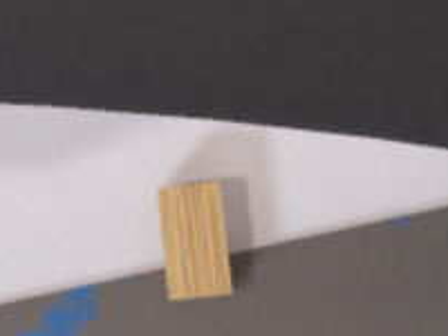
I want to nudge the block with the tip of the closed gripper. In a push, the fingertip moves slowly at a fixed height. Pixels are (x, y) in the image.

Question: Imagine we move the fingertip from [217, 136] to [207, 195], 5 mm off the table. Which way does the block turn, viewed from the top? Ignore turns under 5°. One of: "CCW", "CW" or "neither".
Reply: neither
